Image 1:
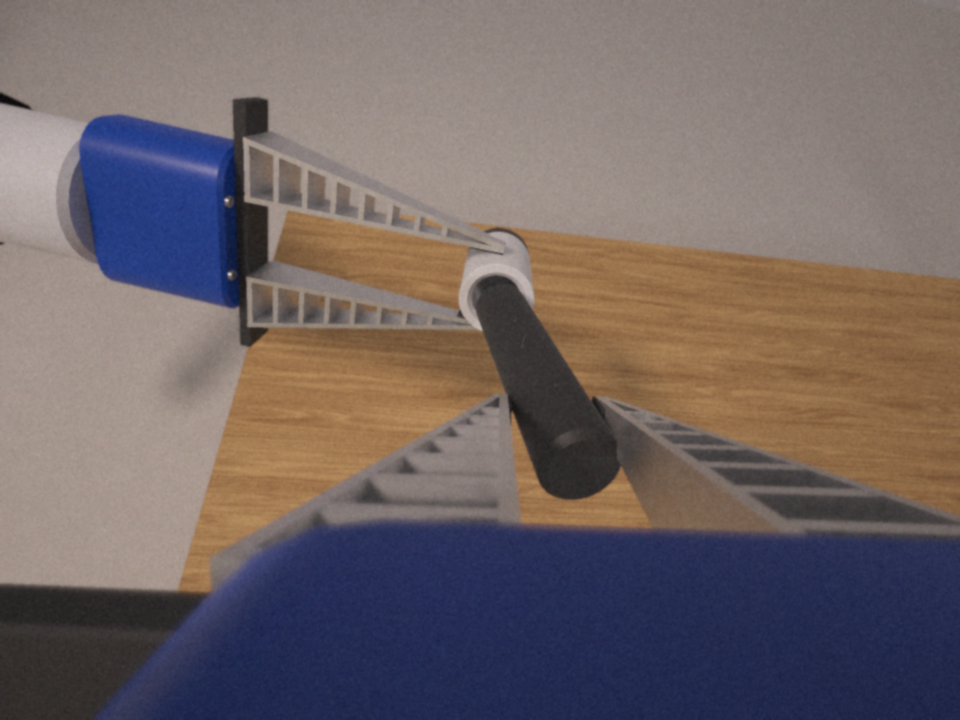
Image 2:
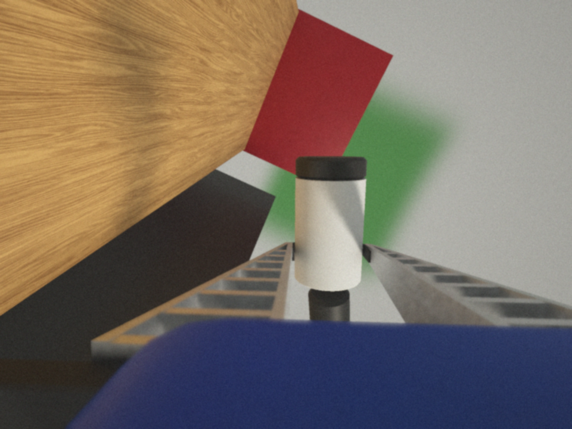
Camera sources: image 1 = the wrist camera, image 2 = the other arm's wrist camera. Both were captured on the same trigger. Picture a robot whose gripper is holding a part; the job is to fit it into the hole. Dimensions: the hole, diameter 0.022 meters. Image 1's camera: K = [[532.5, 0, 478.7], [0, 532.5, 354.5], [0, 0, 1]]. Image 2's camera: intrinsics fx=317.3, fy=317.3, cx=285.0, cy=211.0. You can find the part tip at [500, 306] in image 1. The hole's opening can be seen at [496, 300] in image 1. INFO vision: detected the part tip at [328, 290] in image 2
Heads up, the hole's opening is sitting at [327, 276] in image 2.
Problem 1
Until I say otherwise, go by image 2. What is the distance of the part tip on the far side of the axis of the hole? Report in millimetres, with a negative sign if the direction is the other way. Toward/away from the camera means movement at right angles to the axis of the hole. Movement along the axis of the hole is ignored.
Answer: 1.7
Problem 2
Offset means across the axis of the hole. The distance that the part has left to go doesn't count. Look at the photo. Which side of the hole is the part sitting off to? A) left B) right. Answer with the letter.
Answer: B
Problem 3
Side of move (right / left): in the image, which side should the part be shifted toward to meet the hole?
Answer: Left
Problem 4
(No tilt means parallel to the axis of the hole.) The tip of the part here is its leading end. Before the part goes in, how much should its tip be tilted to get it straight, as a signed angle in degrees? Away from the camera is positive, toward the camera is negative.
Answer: +10°
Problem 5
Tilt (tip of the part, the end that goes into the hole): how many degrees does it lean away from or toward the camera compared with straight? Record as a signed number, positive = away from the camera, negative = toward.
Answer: -10°
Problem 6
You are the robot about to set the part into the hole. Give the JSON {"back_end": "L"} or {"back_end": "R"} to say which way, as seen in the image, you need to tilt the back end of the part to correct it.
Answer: {"back_end": "L"}
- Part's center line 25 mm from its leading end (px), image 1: [511, 329]
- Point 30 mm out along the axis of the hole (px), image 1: [495, 330]
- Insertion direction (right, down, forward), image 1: [0.04, -0.48, 0.88]
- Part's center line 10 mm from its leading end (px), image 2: [329, 306]
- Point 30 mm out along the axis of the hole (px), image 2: [325, 330]
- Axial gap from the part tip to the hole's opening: 8.3 mm
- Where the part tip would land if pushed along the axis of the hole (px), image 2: [329, 275]
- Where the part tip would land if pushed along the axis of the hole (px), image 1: [500, 298]
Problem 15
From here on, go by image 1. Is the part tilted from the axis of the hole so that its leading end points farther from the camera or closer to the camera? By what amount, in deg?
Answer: 3 deg farther
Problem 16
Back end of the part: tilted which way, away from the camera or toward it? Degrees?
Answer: Toward the camera, 3°
